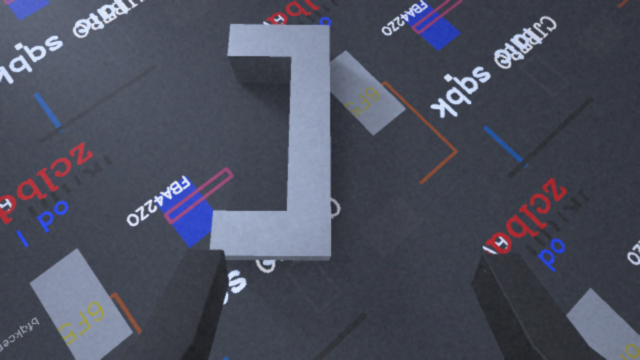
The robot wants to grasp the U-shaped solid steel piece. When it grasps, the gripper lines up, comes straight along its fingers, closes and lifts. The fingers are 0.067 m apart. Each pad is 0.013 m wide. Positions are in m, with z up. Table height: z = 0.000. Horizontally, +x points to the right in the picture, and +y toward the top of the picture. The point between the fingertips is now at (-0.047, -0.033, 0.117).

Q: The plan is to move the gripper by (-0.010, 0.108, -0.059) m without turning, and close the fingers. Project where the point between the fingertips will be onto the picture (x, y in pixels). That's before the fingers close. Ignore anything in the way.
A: (315, 60)

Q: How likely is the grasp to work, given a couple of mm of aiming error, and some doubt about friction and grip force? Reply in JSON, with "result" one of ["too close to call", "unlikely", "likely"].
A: {"result": "unlikely"}

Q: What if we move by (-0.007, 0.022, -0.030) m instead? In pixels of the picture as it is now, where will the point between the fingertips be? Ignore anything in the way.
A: (322, 211)
